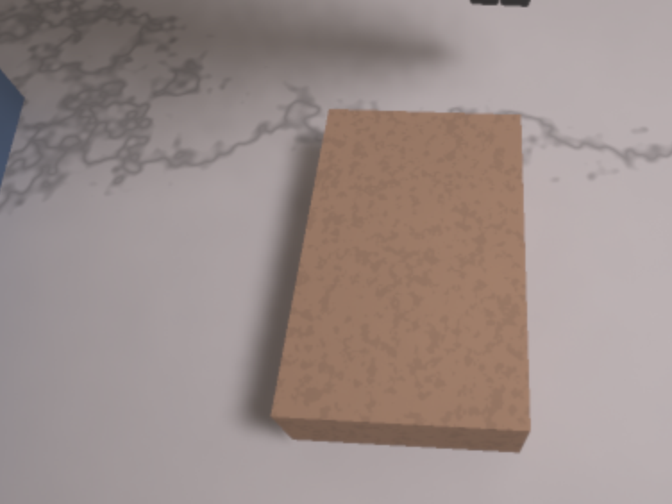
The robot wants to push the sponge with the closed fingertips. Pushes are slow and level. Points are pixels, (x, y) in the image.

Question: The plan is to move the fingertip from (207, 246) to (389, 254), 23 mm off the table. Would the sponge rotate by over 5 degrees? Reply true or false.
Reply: false

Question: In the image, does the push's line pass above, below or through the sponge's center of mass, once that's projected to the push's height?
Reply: Through it

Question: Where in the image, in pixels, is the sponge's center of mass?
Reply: (415, 265)

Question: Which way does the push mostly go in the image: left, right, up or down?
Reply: right
